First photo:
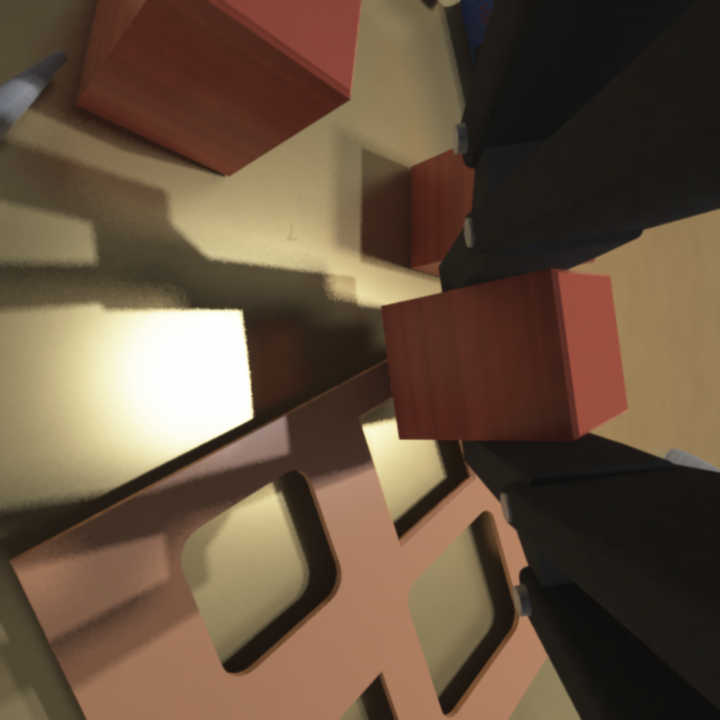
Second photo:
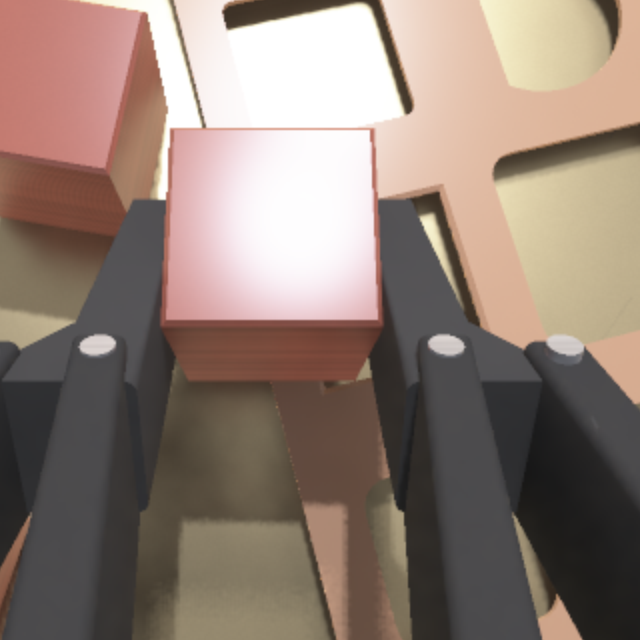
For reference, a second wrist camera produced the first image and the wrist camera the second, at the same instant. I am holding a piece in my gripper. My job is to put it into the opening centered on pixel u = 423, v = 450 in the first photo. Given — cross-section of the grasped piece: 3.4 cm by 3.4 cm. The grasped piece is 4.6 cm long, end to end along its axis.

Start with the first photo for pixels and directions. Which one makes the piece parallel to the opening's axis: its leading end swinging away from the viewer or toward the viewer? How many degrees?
away, 4°

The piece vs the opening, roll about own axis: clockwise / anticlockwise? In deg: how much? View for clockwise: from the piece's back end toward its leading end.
clockwise, 14°

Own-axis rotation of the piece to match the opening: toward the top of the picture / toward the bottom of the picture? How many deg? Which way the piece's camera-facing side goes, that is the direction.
down, 14°

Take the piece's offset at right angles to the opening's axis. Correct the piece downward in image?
Yes

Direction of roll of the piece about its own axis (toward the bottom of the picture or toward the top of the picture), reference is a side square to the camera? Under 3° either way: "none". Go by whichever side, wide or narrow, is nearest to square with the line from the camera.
none

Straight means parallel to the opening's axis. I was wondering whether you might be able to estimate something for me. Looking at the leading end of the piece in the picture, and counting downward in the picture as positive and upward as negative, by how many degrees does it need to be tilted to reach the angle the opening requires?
-2°

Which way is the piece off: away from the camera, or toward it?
toward

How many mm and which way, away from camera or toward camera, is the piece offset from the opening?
10.1 mm toward the camera.
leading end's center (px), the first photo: (426,366)
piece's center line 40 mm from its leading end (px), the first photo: (571,350)
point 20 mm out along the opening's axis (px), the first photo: (480,455)
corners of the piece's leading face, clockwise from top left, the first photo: (381,309), (449,307), (464,414), (397,435)
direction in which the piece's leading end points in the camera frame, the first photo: [-0.73, 0.10, 0.68]
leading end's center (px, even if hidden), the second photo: (272,301)
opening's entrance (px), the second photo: (384,285)
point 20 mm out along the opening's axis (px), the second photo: (400,263)
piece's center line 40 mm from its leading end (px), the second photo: (272,234)
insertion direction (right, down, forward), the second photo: [-0.03, 0.23, 0.97]
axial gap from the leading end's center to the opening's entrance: 9.4 mm
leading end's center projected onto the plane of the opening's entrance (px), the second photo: (270,310)
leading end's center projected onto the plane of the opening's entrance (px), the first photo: (400,367)

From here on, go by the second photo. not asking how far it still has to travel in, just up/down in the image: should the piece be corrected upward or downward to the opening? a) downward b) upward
b

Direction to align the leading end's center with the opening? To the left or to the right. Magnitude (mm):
right, 25.6 mm
